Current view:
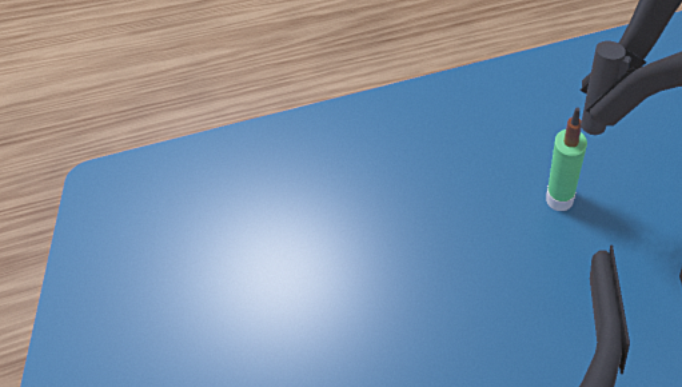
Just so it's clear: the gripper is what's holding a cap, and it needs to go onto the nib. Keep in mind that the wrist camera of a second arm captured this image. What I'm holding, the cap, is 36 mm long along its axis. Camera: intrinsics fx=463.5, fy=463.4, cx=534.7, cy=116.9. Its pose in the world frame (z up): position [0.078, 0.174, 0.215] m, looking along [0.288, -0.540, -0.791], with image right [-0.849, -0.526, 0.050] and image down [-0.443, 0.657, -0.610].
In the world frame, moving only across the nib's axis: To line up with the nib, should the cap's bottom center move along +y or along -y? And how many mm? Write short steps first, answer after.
Move right ≈ -7.3 mm, along [-0.95, -0.31, 0.00]
Move to the far side ≈ 7.0 mm, along [0.31, -0.95, 0.00]
y: -7.3 × -0.31 + 7.0 × -0.95 = -4.4 mm
=> -y, 4.4 mm

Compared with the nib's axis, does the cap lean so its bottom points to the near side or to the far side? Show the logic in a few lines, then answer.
Bottom at (593, 126)
30 mm back along its center line: (607, 64)
If it were straight, that would be at (607, 71)
The difference has a component of 7.3 px to the far side
At about 2.16 px/mm, that's 7.3 / 2.16 = 3.4 mm
Its tail end leans asin(3.4 / 30) = 7° that way, so its bottom points to the near side
=> near side

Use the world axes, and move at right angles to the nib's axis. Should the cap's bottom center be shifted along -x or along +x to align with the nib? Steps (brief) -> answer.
Move right ≈ -7.3 mm, along [-0.95, -0.31, 0.00]
Move to the far side ≈ 7.0 mm, along [0.31, -0.95, 0.00]
x: -7.3 × -0.95 + 7.0 × 0.31 = 9.1 mm
=> +x

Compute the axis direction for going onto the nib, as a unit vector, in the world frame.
[0.00, 0.00, -1.00]

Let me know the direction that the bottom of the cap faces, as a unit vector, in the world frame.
[-0.05, 0.10, -0.99]

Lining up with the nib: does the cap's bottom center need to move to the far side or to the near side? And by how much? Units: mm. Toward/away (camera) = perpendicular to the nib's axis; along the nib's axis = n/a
far side, 7.0 mm

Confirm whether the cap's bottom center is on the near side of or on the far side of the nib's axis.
near side

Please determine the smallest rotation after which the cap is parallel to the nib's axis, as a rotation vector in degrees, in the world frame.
[-6, -3, 0]

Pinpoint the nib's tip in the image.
(577, 109)

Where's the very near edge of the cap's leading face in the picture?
(591, 135)

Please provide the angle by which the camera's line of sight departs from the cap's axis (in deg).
44°

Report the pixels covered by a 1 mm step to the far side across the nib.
2.0

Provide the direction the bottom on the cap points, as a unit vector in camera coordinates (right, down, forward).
[-0.06, 0.69, 0.72]

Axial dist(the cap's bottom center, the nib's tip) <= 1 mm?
yes

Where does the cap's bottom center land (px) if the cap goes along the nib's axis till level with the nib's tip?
(593, 127)
